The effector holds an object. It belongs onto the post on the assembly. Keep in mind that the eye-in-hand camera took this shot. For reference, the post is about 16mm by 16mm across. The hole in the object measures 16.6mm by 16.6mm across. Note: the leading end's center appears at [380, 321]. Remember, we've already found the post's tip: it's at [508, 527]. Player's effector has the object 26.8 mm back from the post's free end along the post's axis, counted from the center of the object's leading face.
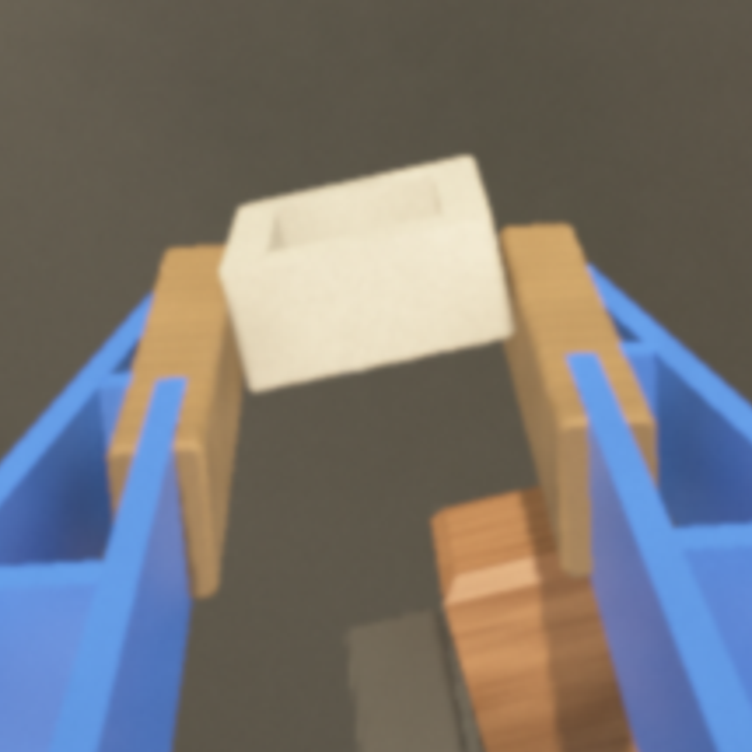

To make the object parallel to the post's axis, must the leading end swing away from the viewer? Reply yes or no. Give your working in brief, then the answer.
Leading end at [380, 321]
10 mm back along its center line: [357, 225]
If it were straight, that would be at [354, 229]
The difference has a component of 3.6 px away from the viewer
At about 3.61 px/mm, that's 3.6 / 3.61 = 1.0 mm
Its tail end leans asin(1.0 / 10) = 6° that way, so its leading end points toward the viewer
Answer: yes

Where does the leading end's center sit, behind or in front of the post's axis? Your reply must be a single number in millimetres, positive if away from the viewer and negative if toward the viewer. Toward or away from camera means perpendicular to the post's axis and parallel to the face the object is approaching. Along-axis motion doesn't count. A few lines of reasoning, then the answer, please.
Leading end at [380, 321], post at [508, 527]
Gap along the axis ≈ 26.8 mm
Pushed straight on, it lands at [446, 555]
Its miss has a component of 11.5 px toward the viewer
Scale that way ≈ 5.41 px/mm
Offset = 11.5 / 5.41 = 2.1 mm
Answer: -2.1

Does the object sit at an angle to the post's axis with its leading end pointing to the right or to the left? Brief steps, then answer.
Leading end at [380, 321]
10 mm back along its center line: [357, 225]
If it were straight, that would be at [354, 229]
The difference has a component of 3.8 px to the right
At about 10.33 px/mm, that's 3.8 / 10.33 = 0.4 mm
Its tail end leans asin(0.4 / 10) = 2° that way, so its leading end points to the left
Answer: left

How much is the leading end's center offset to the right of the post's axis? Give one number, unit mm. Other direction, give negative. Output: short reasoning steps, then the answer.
Leading end at [380, 321], post at [508, 527]
Gap along the axis ≈ 26.8 mm
Pushed straight on, it lands at [446, 555]
Its miss has a component of 67.8 px to the left
Scale that way ≈ 9.72 px/mm
Offset = 67.8 / 9.72 = 7.0 mm
Answer: -7.0

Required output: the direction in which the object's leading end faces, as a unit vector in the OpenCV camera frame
[0.23, 0.96, 0.15]

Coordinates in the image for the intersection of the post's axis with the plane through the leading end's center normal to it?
[446, 294]
